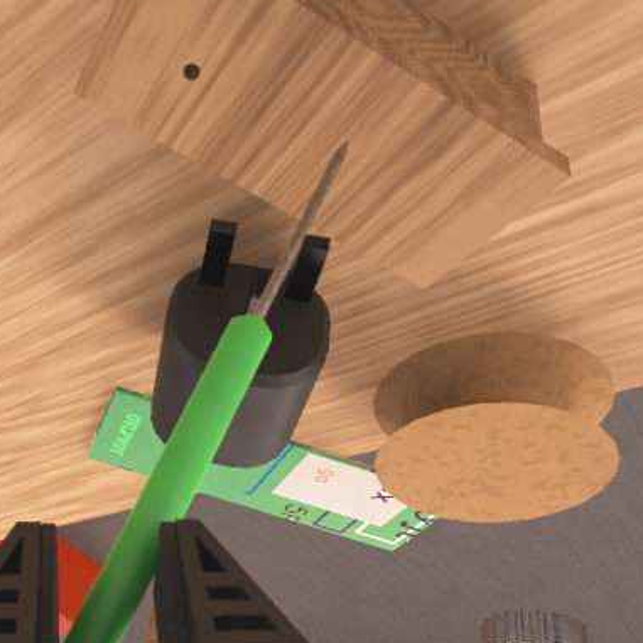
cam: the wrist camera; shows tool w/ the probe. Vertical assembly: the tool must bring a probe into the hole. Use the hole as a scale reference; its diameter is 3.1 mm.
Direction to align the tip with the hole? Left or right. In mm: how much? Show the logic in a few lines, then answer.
Tip at [346, 141], hole at [191, 71]
Gap along the axis ≈ 8.6 mm
Pushed straight in, it lands at [349, 110]
Its miss has a component of 162.8 px right
Scale that way ≈ 5.75 px/mm
Offset = 162.8 / 5.75 = 28.3 mm
Final answer: left, 28.3 mm
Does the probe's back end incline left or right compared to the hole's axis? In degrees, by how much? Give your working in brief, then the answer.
Tip at [346, 141]
50 mm back along its center line: [225, 379]
If it were straight, that would be at [328, 366]
The difference has a component of 94.6 px left
At about 6.92 px/mm, that's 94.6 / 6.92 = 13.7 mm
Its back end leans asin(13.7 / 50) = 16° that way, so its tip points right
Final answer: left, 16 deg
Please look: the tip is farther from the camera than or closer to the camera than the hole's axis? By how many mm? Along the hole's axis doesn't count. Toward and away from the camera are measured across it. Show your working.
Tip at [346, 141], hole at [191, 71]
Gap along the axis ≈ 8.6 mm
Pushed straight in, it lands at [349, 110]
Its miss has a component of 26.0 px farther from the camera
Scale that way ≈ 5.33 px/mm
Offset = 26.0 / 5.33 = 4.9 mm
Final answer: farther, 4.9 mm
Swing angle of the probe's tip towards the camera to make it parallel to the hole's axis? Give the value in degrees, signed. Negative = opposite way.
-12
